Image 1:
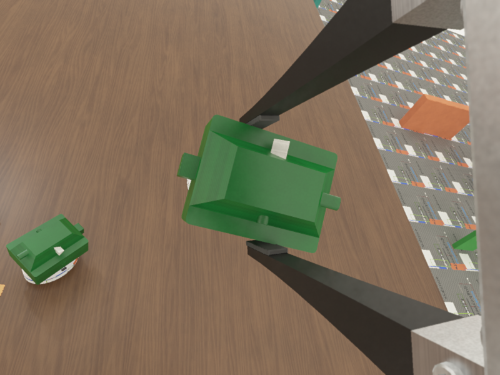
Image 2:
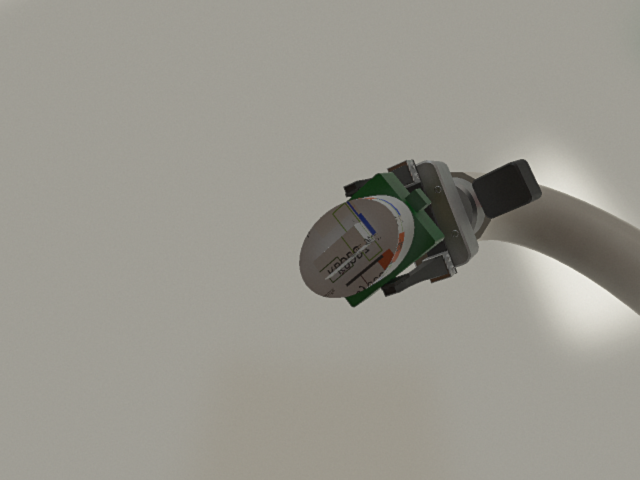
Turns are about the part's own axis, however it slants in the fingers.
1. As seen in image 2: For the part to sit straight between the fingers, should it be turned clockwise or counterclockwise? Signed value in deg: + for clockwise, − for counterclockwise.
18.4
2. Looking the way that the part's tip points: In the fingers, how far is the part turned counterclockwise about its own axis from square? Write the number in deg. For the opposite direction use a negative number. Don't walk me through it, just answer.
-18.4
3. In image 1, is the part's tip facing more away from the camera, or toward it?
Away
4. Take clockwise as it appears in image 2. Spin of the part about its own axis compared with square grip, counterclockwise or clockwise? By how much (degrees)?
18.4° counterclockwise
